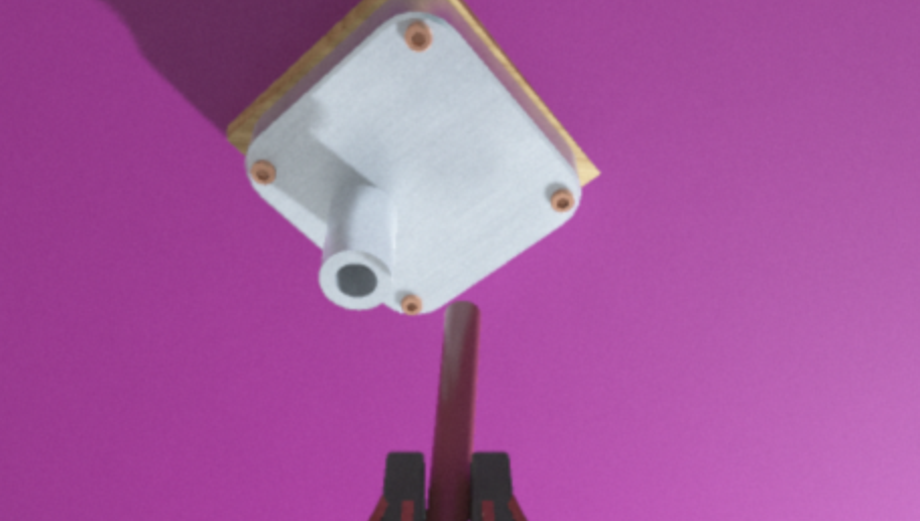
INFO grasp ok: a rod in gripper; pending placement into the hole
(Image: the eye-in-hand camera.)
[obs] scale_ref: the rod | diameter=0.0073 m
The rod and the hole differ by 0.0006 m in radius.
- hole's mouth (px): (356,280)
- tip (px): (463,314)
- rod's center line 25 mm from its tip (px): (456,403)
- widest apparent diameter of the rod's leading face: 36 px
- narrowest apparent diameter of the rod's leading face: 28 px
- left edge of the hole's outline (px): (334,279)
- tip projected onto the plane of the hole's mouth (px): (463,309)
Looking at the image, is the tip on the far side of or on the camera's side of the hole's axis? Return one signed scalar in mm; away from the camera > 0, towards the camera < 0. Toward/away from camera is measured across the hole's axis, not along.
5.8
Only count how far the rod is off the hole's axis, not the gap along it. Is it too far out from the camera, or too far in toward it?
Too far out from the camera, 5.8 mm.
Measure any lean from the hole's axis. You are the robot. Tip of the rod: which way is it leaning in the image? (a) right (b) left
a
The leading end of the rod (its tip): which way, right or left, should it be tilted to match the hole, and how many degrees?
Left, 3°
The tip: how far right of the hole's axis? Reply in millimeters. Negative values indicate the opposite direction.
21.4
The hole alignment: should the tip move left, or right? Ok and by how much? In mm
21.4 mm left
